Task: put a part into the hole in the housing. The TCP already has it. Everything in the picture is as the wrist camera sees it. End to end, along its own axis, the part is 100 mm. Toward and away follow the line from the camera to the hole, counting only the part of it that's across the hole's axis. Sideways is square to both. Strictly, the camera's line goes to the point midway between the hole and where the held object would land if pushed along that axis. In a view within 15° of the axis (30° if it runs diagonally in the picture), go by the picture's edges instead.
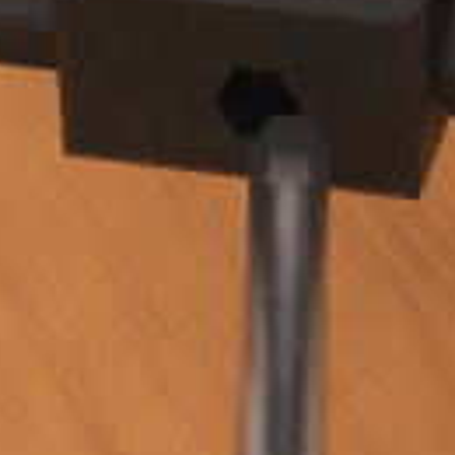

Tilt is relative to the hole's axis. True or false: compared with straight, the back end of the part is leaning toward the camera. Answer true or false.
true

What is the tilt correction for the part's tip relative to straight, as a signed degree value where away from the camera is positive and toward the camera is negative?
-13°

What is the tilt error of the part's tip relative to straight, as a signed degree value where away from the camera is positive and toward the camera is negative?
+13°

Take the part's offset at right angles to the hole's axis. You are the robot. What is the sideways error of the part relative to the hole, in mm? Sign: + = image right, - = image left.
+3 mm

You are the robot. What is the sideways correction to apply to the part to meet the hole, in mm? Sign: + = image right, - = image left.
-3 mm

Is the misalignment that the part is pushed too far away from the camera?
No

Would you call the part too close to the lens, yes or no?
Yes

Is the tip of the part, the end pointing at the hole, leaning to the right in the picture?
No

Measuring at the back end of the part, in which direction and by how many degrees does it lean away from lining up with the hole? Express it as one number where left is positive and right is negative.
-9°
